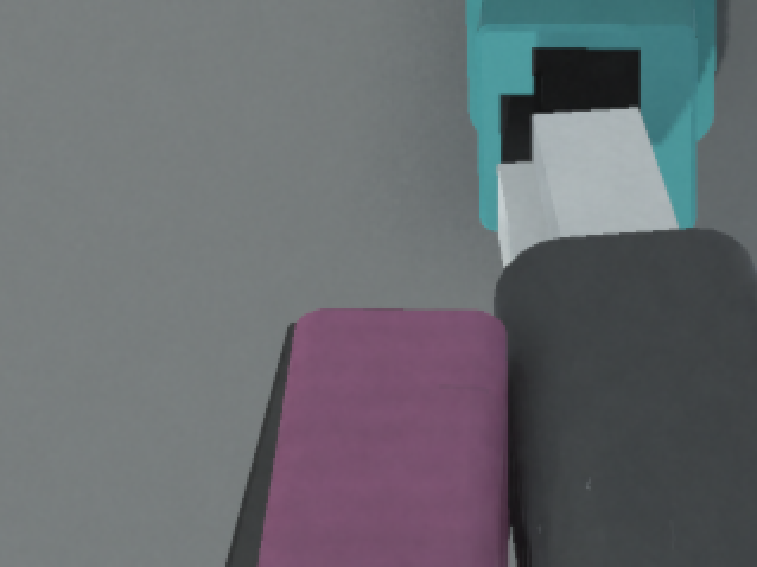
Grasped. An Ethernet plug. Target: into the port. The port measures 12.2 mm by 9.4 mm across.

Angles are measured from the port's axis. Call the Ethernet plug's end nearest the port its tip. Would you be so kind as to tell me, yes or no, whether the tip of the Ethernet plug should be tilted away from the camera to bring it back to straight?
Yes
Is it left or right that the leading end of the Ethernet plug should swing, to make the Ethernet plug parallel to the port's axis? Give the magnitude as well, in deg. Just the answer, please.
right, 10 deg
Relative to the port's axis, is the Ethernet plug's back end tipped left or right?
right
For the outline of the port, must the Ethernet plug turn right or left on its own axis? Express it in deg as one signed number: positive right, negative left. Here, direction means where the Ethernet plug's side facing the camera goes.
-1
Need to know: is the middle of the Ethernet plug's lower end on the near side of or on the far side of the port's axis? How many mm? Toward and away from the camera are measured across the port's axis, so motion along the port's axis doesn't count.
0 mm
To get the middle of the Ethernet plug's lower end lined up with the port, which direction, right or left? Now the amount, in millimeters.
0 mm
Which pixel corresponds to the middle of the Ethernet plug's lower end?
(584, 191)
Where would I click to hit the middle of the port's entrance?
(586, 132)
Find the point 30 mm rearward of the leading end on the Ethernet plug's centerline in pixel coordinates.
(675, 539)
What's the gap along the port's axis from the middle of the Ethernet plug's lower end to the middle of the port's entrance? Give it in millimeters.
7 mm
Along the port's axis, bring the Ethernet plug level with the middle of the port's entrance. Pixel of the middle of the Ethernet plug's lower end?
(586, 135)
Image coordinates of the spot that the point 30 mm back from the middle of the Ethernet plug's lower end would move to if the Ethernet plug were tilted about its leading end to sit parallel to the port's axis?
(572, 517)
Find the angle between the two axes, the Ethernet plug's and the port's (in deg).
10 deg
